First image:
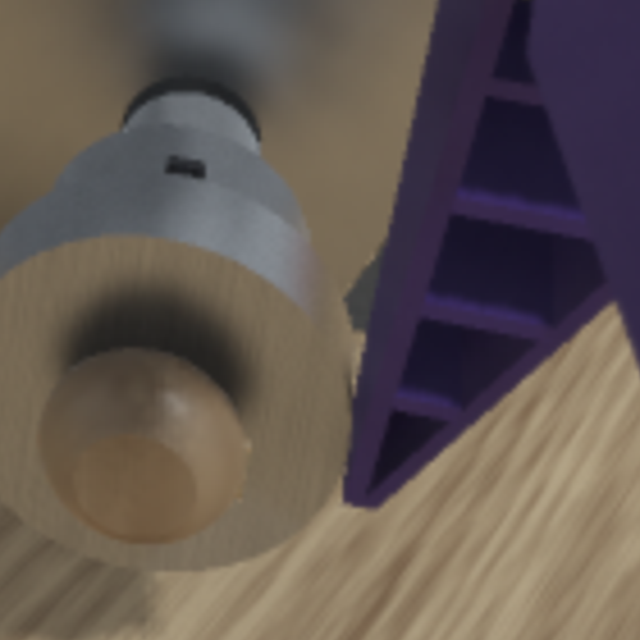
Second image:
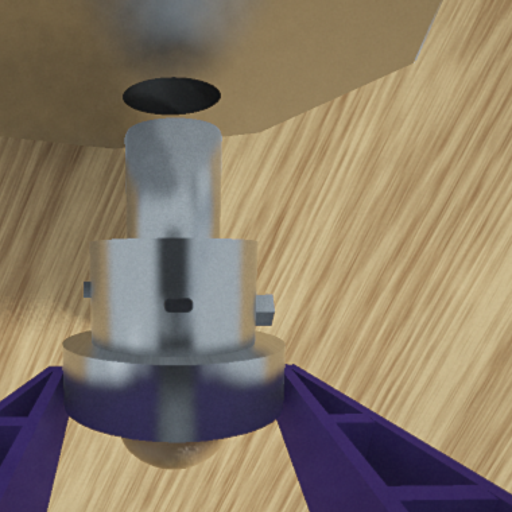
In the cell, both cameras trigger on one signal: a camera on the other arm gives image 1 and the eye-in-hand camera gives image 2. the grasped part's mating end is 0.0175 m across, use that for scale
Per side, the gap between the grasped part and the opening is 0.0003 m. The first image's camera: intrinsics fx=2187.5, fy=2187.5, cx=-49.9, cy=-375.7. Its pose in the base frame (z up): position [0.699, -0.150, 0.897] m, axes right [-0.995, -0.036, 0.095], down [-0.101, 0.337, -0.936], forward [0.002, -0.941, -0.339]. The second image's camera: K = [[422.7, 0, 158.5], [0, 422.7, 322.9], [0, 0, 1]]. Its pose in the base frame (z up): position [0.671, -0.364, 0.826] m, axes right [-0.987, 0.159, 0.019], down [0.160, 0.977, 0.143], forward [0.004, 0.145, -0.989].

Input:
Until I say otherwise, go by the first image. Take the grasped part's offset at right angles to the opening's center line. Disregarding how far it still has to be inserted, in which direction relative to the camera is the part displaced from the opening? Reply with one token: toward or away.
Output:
toward
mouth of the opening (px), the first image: (190, 138)
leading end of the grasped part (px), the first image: (190, 151)
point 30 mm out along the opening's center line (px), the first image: (167, 277)
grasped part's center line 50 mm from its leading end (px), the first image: (146, 411)
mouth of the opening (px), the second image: (171, 98)
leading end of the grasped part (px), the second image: (173, 133)
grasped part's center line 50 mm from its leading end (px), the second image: (172, 400)
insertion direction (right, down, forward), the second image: [0.00, -0.99, -0.14]
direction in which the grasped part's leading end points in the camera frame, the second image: [0.00, -0.99, -0.14]
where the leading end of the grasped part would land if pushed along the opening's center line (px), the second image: (173, 92)
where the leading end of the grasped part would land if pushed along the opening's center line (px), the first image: (194, 122)
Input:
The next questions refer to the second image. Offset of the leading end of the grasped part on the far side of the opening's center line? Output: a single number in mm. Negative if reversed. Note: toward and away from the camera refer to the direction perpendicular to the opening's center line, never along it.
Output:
-2.5
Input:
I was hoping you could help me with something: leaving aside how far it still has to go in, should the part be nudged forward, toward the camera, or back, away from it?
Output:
back
